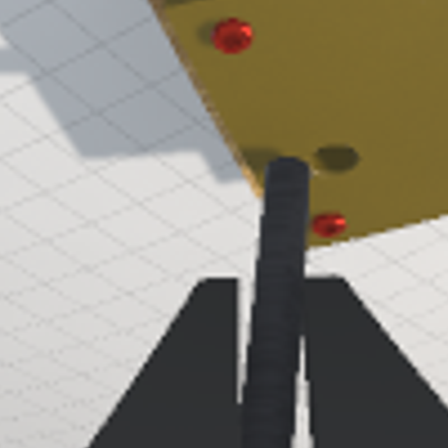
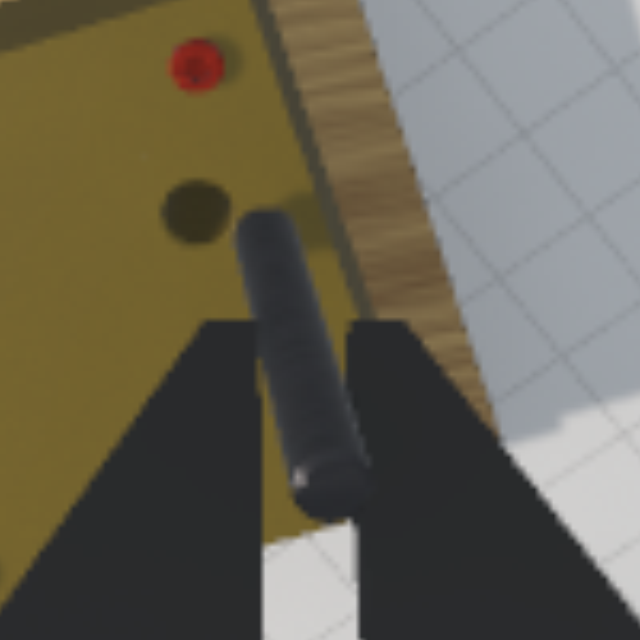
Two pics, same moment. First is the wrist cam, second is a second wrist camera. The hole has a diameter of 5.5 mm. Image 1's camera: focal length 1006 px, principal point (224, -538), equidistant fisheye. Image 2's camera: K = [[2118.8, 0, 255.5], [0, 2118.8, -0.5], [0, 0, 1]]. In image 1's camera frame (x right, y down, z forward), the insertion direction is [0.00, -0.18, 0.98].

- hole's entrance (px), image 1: (333, 161)
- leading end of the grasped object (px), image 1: (288, 166)
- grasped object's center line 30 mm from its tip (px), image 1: (270, 387)
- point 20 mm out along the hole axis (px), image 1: (348, 297)
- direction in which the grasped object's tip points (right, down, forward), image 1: [0.10, -0.19, 0.98]
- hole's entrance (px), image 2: (199, 214)
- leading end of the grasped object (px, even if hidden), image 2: (264, 233)
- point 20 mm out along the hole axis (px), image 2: (191, 322)
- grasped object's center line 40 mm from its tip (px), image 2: (332, 484)
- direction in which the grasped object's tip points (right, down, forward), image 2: [-0.10, -0.28, 0.96]
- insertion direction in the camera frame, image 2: [0.00, -0.29, 0.96]
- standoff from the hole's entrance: 1.4 mm
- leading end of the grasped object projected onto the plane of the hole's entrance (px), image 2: (264, 226)
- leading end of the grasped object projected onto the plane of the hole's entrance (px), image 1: (287, 157)

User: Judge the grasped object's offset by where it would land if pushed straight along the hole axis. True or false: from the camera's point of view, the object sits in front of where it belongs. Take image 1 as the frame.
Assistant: True

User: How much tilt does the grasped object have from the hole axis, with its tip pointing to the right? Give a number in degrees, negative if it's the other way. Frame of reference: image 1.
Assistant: +6

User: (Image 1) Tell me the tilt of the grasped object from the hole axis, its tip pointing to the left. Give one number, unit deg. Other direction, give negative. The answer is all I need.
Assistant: -6
